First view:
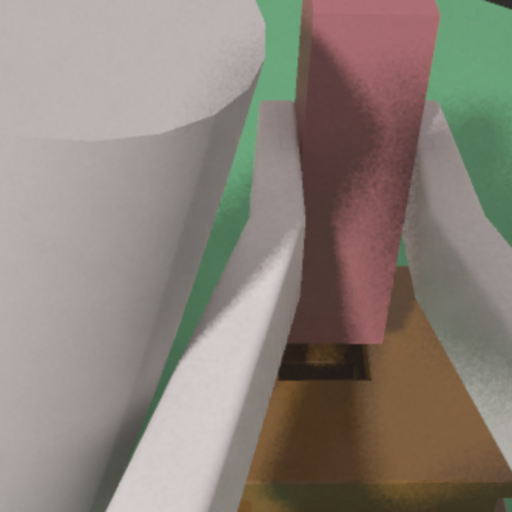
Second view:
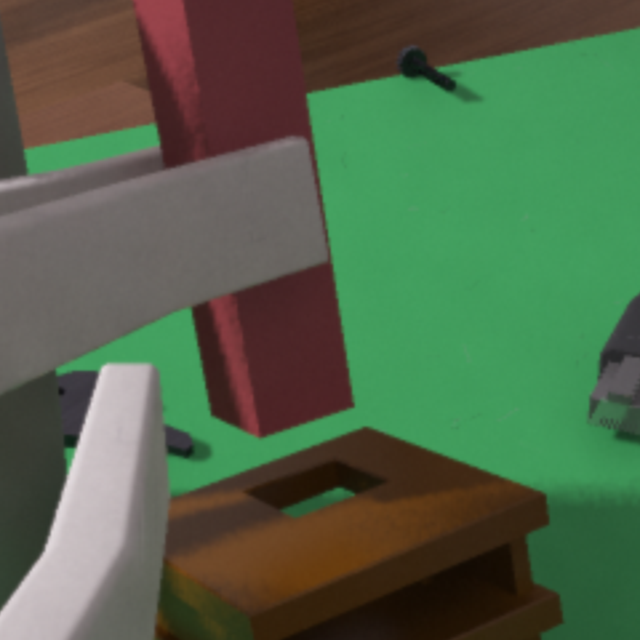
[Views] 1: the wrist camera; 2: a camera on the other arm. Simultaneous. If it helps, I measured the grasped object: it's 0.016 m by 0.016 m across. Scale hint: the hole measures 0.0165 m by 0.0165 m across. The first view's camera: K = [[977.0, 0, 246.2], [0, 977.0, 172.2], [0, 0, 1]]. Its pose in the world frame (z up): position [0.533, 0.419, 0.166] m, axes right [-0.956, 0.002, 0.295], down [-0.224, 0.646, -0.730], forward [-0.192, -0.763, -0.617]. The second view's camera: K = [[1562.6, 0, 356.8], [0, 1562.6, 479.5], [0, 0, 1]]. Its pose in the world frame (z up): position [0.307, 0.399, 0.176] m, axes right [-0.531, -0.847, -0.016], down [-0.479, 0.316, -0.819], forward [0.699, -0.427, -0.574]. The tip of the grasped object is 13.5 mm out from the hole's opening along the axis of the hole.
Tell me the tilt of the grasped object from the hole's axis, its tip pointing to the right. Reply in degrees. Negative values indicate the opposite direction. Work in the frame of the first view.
-1

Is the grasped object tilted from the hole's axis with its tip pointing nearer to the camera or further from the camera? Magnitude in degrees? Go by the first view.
Nearer, 1°

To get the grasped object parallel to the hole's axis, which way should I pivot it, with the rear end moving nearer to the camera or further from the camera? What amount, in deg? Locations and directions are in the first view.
Nearer, 1°

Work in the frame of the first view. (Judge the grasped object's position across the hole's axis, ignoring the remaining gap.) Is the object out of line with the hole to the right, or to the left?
right

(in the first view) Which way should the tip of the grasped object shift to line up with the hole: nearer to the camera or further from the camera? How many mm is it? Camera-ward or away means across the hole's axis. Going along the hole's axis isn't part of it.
Further, 3 mm

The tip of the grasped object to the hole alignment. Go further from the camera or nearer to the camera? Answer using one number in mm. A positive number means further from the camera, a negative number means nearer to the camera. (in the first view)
+3
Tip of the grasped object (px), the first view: [330, 307]
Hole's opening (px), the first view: [321, 342]
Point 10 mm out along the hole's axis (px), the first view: [325, 306]
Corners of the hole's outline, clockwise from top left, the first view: [275, 309], [361, 308], [371, 378], [279, 379]
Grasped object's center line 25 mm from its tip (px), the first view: [343, 198]
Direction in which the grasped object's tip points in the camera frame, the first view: [-0.03, 0.77, 0.63]
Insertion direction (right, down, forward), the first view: [-0.01, 0.76, 0.65]
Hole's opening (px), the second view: [316, 486]
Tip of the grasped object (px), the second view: [281, 411]
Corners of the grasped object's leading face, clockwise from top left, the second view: [211, 415], [301, 386], [354, 407], [260, 438]
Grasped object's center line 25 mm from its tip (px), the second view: [254, 249]
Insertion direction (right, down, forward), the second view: [0.17, 0.92, 0.36]
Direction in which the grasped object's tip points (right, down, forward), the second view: [0.14, 0.92, 0.36]
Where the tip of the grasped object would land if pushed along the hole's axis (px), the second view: [298, 493]
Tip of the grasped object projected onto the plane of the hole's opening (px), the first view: [325, 357]

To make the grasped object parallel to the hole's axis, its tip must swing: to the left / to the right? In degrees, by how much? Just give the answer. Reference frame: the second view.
Right, 1°

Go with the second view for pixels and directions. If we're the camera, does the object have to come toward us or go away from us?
away from us

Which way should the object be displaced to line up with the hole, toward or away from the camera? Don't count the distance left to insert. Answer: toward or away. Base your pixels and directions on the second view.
away

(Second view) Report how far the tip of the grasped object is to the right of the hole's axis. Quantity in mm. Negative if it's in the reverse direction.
-3
